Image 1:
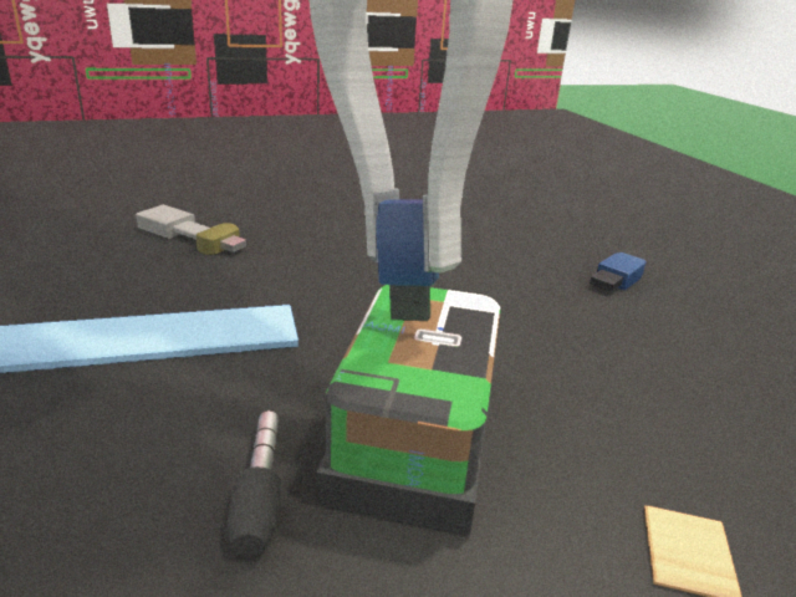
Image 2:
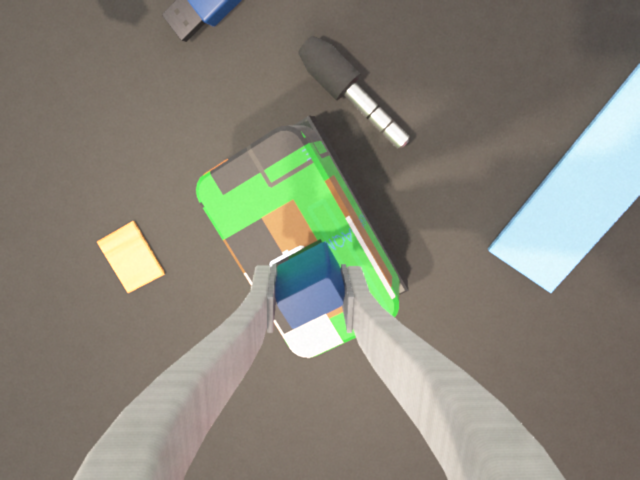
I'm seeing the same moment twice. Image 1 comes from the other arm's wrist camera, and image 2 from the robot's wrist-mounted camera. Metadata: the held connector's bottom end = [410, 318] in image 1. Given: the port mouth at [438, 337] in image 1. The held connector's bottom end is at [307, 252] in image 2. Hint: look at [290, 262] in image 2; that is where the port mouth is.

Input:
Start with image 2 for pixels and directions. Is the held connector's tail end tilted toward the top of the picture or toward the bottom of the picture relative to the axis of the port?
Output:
down
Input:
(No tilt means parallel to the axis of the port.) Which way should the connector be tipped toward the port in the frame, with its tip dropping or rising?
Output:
dropping
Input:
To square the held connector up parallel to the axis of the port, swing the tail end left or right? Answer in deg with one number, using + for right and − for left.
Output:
-13
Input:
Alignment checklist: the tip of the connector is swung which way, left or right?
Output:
left
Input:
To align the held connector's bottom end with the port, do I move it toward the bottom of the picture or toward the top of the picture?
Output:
down
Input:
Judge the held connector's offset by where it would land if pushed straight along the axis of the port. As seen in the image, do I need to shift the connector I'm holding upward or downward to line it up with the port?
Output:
downward
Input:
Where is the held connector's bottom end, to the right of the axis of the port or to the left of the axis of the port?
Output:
right
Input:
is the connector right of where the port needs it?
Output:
yes
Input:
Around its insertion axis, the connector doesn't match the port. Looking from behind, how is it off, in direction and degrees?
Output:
Clockwise by 3°
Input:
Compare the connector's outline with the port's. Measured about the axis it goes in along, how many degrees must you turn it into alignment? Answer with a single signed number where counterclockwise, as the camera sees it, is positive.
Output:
+3 degrees
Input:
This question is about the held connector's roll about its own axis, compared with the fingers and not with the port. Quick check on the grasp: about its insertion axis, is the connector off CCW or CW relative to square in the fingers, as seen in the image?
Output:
CCW
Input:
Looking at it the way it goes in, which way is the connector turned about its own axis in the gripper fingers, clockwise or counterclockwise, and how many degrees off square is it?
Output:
30° counterclockwise
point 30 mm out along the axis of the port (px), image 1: [447, 250]
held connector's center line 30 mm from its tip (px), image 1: [407, 222]
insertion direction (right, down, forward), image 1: [-0.06, 0.88, 0.47]
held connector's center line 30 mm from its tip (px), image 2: [309, 293]
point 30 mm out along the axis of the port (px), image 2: [265, 293]
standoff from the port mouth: 6 mm
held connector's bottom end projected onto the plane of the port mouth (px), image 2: [311, 247]
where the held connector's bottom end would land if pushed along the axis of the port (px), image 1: [409, 335]
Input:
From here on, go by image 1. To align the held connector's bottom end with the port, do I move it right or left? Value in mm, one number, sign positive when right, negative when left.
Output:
9
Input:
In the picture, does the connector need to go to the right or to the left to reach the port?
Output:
It needs to go to the right.
